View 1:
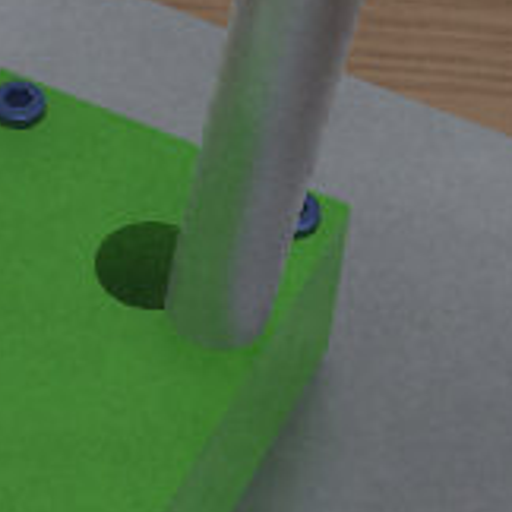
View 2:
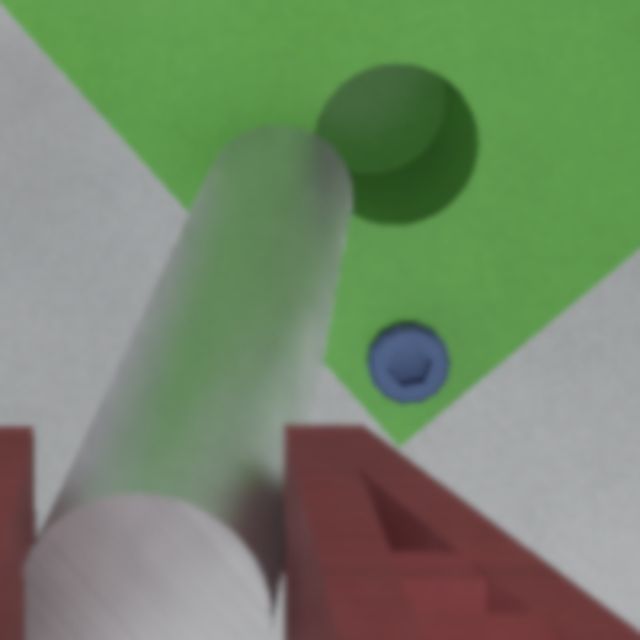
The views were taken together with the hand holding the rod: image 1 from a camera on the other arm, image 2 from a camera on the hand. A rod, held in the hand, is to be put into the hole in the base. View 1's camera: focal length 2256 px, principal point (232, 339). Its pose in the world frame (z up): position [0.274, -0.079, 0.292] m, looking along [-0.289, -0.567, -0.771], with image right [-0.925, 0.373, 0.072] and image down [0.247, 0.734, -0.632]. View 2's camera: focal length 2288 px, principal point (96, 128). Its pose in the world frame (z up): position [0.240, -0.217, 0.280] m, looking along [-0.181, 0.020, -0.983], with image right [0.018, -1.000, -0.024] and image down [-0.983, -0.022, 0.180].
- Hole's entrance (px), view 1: (153, 265)
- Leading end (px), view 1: (217, 305)
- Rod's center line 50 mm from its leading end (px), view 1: (293, 17)
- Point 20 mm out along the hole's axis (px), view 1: (161, 145)
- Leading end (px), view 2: (278, 196)
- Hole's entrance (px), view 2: (395, 145)
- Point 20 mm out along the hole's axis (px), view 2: (424, 195)
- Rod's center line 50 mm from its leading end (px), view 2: (215, 390)
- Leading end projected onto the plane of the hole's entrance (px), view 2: (277, 191)
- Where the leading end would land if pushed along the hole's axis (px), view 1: (216, 316)
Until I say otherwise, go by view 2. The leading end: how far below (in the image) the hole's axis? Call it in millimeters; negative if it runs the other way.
4
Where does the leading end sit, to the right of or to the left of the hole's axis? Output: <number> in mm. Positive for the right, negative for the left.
-10
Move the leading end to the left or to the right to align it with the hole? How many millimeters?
Right, 10 mm
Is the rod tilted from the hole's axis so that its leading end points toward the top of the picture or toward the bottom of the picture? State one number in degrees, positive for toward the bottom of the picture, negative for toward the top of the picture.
-2
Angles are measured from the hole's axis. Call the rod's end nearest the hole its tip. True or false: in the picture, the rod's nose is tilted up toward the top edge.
True
